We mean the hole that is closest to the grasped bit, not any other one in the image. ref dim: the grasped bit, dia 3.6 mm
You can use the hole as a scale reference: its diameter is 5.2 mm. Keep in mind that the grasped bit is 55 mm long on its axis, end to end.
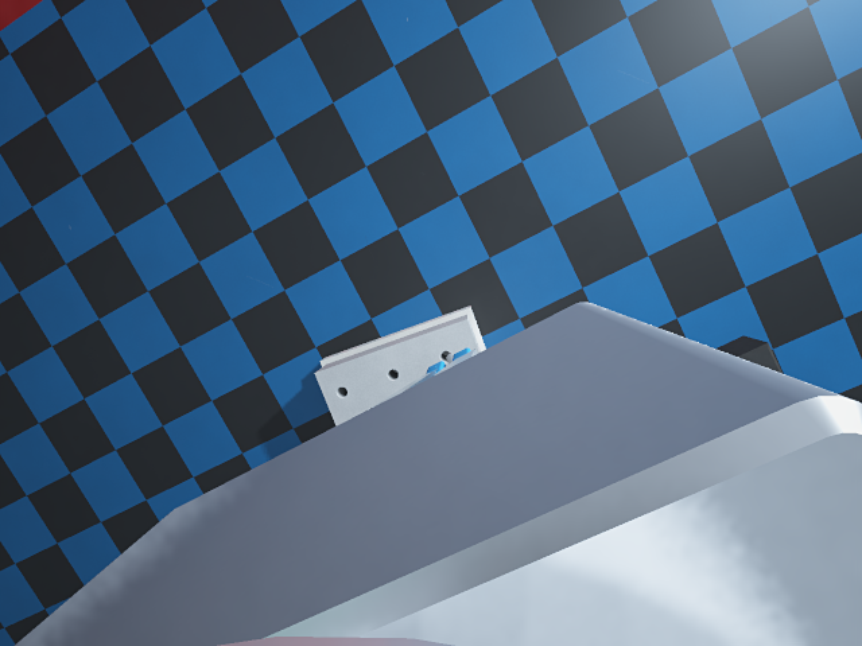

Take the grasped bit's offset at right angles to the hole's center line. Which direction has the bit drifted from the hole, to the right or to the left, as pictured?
It has drifted to the right.

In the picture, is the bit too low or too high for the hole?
It's too high in the picture.

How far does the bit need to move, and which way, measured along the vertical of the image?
3.1 mm toward the bottom

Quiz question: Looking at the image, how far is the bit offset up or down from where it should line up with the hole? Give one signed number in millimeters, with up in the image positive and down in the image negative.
+3.1 mm
